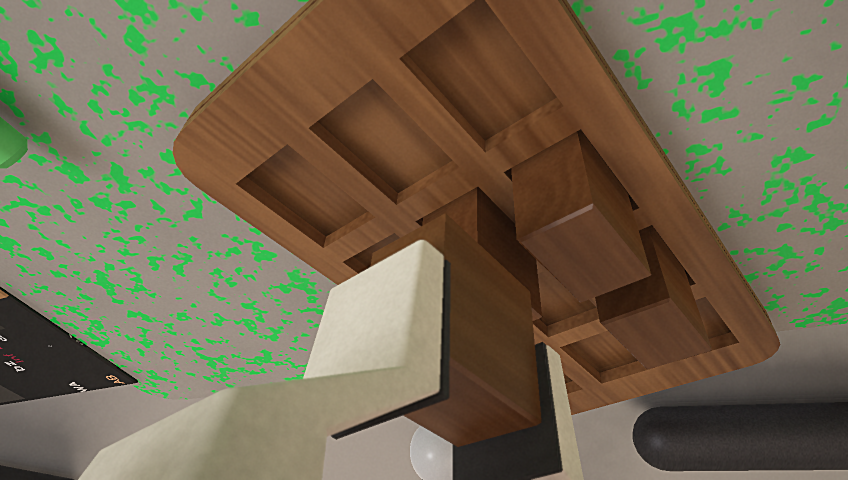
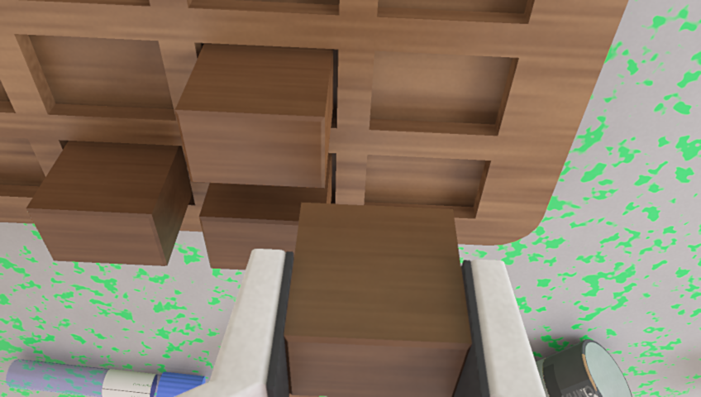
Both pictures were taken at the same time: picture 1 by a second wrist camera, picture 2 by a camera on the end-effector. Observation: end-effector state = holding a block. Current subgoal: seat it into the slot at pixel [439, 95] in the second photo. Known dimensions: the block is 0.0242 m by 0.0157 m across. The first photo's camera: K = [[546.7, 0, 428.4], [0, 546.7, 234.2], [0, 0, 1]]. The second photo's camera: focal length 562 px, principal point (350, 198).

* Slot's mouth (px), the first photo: (385, 148)
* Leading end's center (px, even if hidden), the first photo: (453, 270)
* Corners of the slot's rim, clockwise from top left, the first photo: (308, 128), (372, 78), (459, 167), (396, 204)
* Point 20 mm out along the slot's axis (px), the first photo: (373, 216)
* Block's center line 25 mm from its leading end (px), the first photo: (449, 405)
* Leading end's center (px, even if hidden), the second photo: (374, 236)
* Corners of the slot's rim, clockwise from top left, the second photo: (374, 50), (519, 57), (497, 136), (369, 129)
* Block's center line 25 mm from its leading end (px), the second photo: (374, 371)
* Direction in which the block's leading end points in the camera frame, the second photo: [0.03, -0.70, 0.72]
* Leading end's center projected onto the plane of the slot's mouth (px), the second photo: (374, 130)
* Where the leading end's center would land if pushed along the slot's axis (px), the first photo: (456, 163)
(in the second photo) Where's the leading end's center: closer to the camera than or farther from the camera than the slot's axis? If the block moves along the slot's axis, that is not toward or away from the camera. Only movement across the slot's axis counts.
Farther
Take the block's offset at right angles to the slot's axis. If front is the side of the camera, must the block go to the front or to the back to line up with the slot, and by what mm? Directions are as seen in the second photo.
To the front, 7.3 mm.
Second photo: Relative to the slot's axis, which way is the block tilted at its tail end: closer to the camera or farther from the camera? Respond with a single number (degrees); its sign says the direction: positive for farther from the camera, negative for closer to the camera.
0
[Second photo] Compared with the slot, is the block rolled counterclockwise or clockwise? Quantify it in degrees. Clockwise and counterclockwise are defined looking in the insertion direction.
0°
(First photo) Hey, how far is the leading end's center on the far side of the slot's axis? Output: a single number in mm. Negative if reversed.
2.1
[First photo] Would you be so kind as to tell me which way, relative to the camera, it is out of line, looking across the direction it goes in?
Away from the camera
